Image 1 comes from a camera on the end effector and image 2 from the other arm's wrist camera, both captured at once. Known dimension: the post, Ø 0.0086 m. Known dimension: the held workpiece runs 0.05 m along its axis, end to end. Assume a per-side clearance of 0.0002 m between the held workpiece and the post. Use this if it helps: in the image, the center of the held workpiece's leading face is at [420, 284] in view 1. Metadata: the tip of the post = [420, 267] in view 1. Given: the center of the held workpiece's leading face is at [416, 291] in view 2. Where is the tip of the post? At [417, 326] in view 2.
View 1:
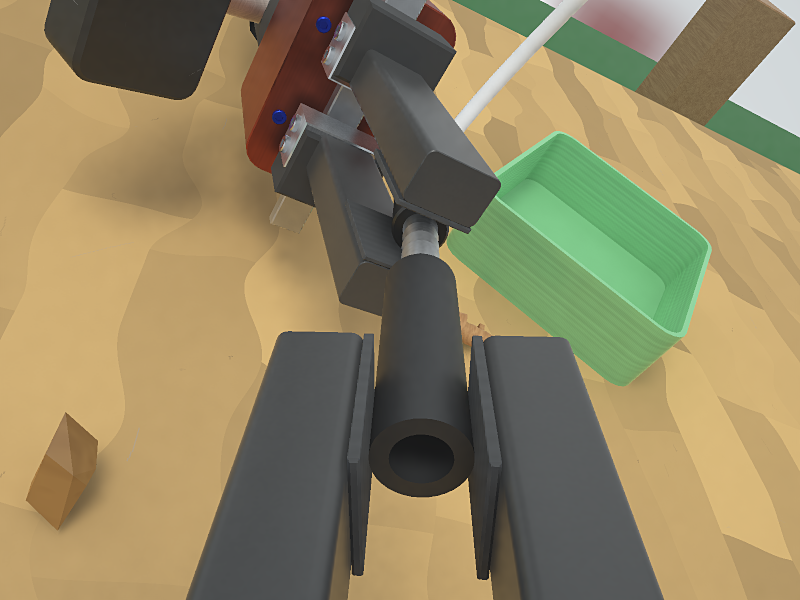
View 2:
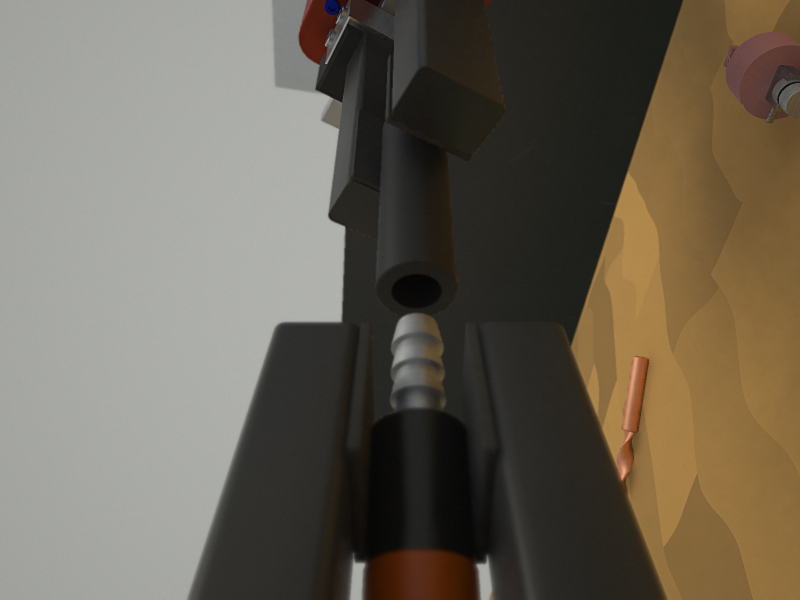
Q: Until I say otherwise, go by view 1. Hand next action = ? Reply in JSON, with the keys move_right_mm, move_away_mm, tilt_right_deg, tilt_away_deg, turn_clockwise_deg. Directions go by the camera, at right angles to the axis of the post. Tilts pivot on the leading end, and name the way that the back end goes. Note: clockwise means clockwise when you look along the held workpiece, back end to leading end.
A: {"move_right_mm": 0.0, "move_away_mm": 0.0, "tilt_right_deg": 0, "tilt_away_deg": 0, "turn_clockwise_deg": 0}
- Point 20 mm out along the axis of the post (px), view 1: [420, 314]
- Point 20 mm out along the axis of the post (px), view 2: [415, 245]
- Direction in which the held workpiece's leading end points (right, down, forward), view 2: [-0.01, 0.73, -0.68]
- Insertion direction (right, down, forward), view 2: [-0.01, 0.73, -0.68]
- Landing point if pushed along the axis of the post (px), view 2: [417, 326]
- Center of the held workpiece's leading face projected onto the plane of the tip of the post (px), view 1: [420, 267]
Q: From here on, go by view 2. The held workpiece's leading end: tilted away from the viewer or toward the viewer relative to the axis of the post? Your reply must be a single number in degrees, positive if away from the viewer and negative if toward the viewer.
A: 0
